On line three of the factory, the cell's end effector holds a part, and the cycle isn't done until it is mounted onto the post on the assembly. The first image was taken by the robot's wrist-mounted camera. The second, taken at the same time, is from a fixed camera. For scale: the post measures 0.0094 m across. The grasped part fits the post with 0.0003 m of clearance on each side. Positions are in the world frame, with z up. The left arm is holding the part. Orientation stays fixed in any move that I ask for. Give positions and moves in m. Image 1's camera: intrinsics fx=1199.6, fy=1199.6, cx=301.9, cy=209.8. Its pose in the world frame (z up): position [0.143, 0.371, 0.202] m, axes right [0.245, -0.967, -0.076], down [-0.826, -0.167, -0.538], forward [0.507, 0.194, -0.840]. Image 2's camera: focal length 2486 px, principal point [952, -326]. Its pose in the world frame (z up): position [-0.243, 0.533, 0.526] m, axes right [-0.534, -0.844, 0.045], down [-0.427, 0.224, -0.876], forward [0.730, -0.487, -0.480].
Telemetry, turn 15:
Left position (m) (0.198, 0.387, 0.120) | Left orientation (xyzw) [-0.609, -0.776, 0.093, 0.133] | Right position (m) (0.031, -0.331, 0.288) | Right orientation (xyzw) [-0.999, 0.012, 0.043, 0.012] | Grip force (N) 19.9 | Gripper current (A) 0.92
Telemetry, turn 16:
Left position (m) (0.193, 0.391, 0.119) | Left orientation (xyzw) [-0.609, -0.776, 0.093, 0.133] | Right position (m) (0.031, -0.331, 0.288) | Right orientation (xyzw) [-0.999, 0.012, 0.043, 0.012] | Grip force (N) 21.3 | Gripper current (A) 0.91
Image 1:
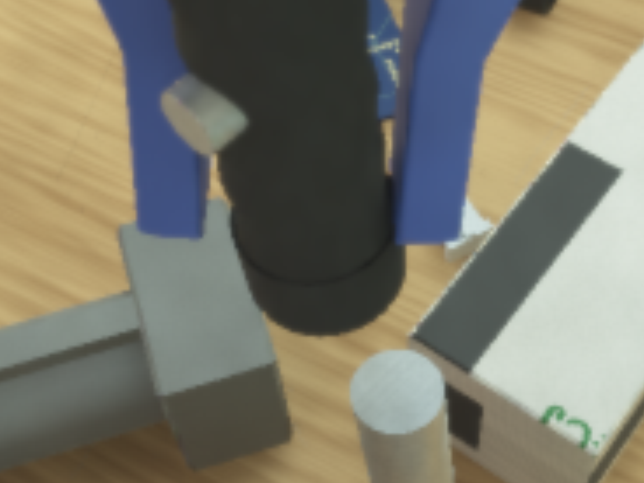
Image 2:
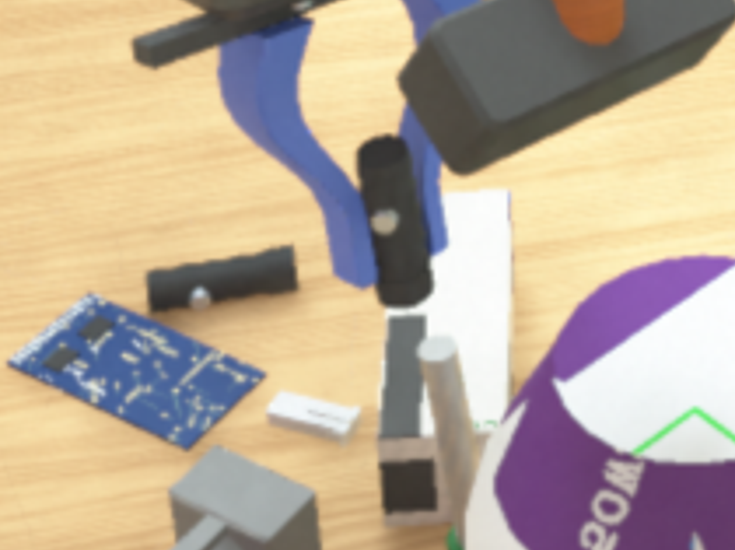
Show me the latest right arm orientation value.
[-0.999, 0.012, 0.043, 0.012]
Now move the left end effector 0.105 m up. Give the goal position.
(0.193, 0.391, 0.224)
